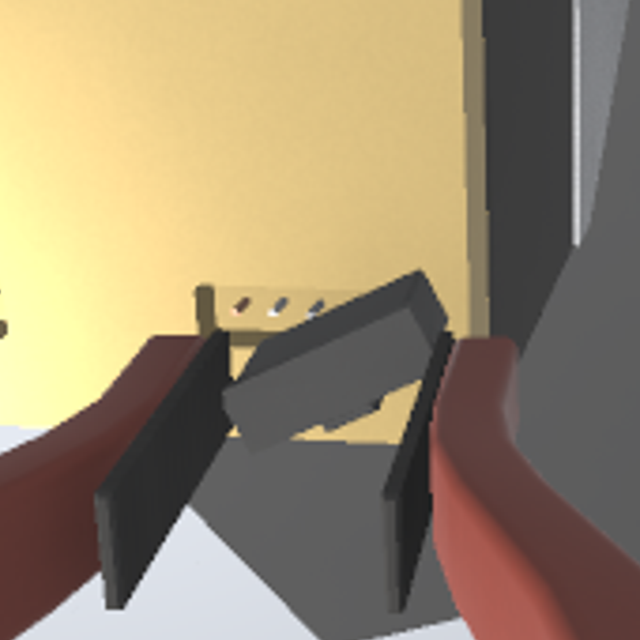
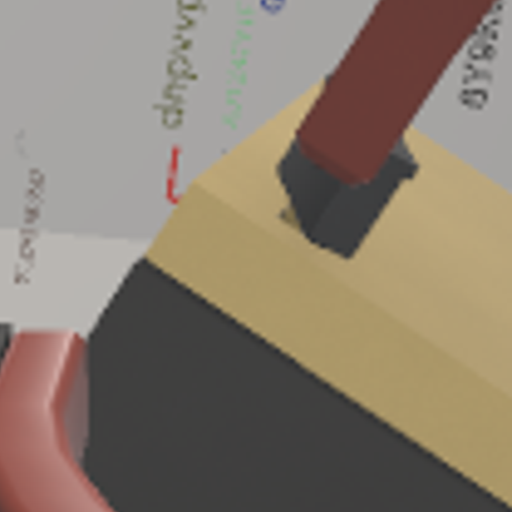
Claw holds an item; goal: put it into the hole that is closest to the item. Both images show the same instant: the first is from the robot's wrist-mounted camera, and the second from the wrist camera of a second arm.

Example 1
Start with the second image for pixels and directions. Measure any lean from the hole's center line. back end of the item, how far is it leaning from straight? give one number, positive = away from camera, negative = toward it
-5°
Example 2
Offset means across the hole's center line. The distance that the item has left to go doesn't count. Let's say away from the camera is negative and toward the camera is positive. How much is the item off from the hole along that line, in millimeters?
+7.9 mm
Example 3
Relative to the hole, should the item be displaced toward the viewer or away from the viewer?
Away from the viewer
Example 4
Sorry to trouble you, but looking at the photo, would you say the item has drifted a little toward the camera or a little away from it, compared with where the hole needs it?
toward
